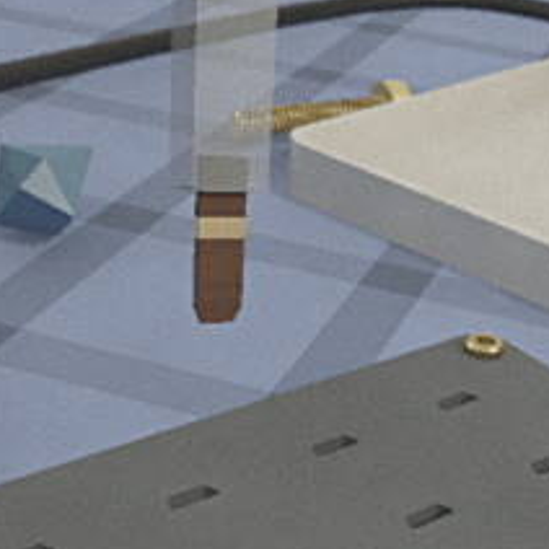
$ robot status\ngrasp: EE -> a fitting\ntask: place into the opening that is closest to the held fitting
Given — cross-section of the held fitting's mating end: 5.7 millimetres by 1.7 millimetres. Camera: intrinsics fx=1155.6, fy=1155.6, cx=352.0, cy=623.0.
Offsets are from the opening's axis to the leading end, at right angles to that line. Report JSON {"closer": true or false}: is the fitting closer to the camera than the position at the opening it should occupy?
{"closer": false}
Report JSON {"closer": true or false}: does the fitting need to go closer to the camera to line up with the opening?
{"closer": true}
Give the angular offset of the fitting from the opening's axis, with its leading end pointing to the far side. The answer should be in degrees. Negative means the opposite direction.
-16
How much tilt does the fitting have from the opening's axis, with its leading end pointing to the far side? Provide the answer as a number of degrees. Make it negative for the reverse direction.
-16
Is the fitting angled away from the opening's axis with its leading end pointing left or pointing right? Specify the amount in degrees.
1° left
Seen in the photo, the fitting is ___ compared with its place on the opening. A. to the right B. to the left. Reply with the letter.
A
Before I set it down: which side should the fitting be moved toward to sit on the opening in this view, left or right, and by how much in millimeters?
Left, 2.3 millimeters
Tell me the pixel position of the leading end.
(214, 322)
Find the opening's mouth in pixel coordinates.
(191, 496)
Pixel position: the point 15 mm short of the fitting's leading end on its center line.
(219, 166)
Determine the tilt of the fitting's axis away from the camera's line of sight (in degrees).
79
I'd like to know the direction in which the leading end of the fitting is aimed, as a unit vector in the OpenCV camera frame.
[-0.08, 0.90, 0.42]
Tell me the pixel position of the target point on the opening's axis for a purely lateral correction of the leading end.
(191, 343)
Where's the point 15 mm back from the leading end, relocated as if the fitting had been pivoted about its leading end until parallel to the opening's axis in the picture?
(216, 175)
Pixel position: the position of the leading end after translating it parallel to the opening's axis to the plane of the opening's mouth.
(212, 473)
